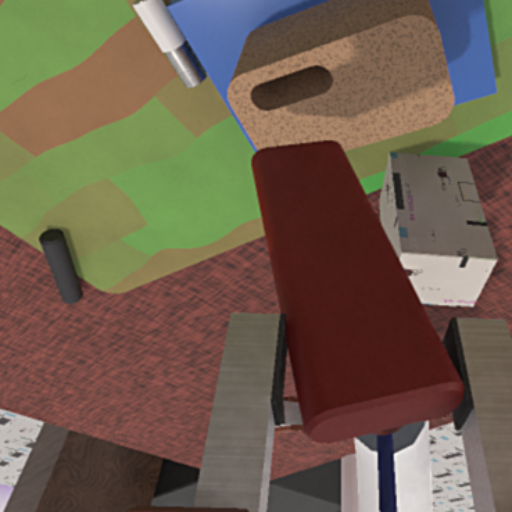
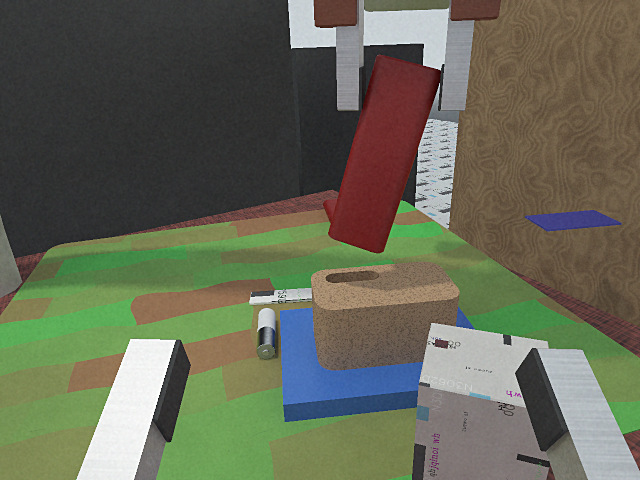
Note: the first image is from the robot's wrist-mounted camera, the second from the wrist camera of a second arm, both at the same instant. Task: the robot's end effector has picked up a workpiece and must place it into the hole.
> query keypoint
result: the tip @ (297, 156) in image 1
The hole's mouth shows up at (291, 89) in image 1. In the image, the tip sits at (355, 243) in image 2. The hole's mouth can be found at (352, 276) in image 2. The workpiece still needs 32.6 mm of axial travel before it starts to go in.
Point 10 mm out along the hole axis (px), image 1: (289, 100)
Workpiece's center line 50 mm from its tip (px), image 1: (324, 234)
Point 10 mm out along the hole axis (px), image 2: (352, 264)
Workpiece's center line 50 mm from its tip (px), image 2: (377, 171)
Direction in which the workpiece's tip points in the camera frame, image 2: [-0.24, 0.90, 0.37]
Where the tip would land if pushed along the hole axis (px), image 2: (355, 286)
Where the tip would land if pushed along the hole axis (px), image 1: (302, 113)

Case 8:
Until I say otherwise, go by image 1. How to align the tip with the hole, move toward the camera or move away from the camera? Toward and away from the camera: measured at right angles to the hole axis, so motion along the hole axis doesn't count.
Toward

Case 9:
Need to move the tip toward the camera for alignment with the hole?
Yes

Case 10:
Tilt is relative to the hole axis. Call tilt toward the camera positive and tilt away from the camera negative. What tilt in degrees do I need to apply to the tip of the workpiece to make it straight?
+8.4°

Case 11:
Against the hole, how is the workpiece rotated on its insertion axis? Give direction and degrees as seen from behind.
Clockwise 21.8°

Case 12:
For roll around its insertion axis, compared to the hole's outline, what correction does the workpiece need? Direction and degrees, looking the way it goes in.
Counterclockwise 21.8°

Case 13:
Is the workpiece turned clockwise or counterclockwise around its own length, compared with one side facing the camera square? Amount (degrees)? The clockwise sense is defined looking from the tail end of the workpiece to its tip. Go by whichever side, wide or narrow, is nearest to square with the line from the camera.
Clockwise, 14.3°

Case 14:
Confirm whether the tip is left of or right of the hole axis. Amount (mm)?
Right, 6.9 mm

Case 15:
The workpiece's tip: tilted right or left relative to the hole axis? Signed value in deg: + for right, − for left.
-13.9

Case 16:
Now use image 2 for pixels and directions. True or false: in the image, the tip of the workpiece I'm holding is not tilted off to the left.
False
